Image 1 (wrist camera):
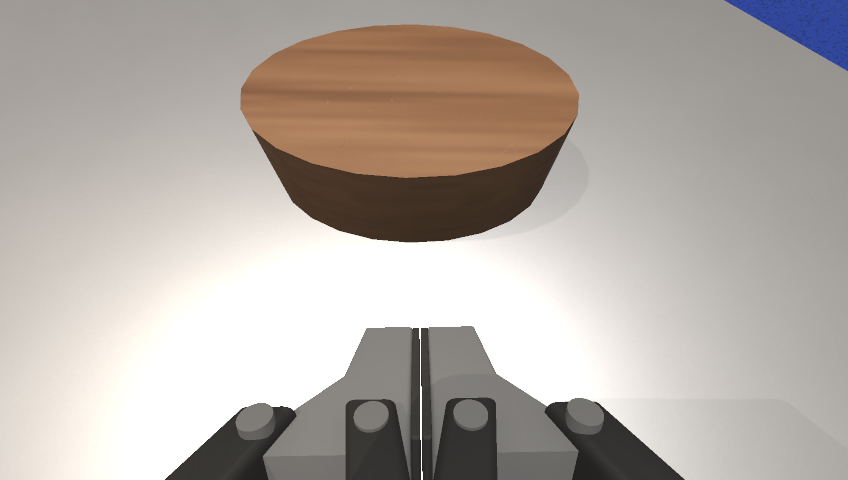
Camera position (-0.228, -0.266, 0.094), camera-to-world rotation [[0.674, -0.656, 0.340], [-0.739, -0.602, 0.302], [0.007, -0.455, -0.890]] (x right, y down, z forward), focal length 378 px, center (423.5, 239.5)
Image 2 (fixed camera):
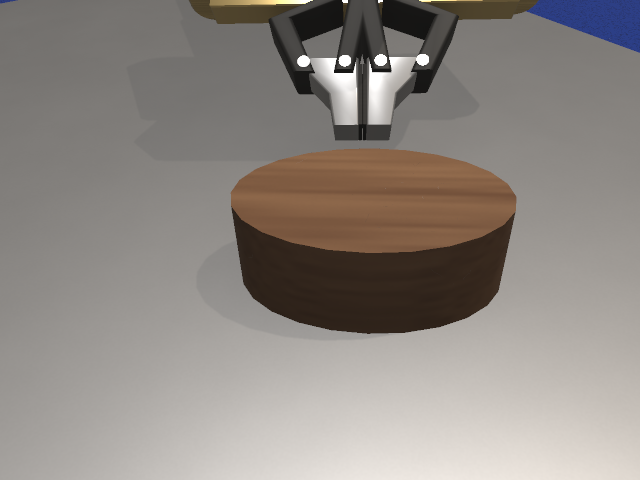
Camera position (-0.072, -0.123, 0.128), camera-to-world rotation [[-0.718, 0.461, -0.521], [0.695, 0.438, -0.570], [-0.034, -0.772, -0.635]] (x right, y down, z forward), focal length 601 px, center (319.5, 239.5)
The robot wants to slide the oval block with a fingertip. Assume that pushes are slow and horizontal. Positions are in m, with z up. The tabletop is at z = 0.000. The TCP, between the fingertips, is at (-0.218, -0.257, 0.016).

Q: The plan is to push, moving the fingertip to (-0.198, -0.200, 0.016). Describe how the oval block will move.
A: It slides, and turns clockwise by about 30° (seen from above).

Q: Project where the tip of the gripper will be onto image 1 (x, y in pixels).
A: (313, 149)

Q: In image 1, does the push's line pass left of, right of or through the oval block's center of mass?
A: Left of it
